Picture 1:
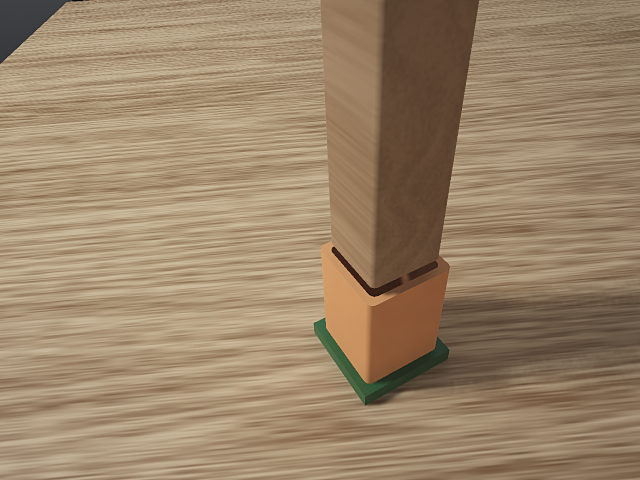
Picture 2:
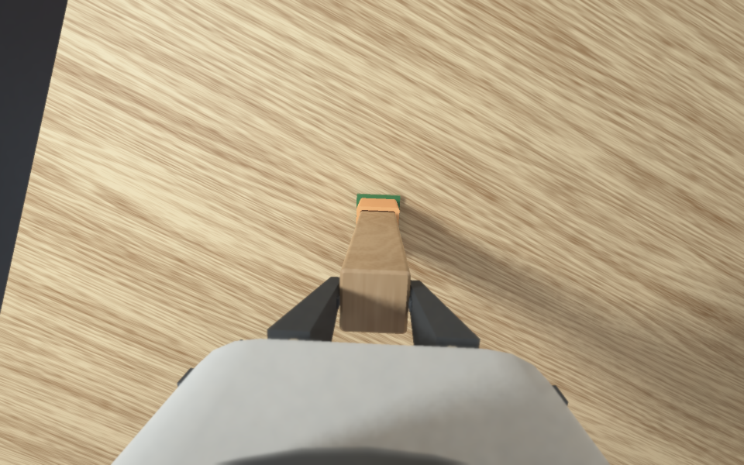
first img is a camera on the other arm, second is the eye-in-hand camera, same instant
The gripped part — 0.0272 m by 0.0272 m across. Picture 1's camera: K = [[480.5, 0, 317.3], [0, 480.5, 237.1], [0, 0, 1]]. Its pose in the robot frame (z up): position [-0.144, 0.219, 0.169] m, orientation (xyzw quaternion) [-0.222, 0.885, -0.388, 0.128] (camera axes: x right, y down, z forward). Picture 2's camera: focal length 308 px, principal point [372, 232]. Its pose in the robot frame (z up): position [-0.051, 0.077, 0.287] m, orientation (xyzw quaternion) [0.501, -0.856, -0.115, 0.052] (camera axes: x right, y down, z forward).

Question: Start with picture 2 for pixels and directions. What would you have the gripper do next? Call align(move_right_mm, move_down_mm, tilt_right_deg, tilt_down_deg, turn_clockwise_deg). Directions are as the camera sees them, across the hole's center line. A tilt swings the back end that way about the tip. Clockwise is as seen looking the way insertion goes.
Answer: align(0.0, 0.0, 0, 0, 0)
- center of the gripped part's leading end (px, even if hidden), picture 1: [383, 251]
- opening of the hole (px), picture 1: [383, 256]
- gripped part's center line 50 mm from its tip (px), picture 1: [390, 119]
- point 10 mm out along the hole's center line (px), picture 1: [384, 235]
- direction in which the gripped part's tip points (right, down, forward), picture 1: [0.05, 0.74, 0.67]
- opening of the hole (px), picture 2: [377, 227]
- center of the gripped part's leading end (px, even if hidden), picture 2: [377, 228]
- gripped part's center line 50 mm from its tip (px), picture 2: [376, 247]
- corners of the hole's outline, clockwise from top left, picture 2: [360, 209], [395, 211], [393, 245], [359, 244]
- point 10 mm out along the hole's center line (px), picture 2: [377, 231]
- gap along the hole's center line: 2.5 mm
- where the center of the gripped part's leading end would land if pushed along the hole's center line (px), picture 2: [377, 227]
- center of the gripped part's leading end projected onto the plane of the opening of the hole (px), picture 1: [383, 256]
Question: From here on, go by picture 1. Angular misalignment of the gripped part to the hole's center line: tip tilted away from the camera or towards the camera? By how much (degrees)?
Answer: 0 degrees
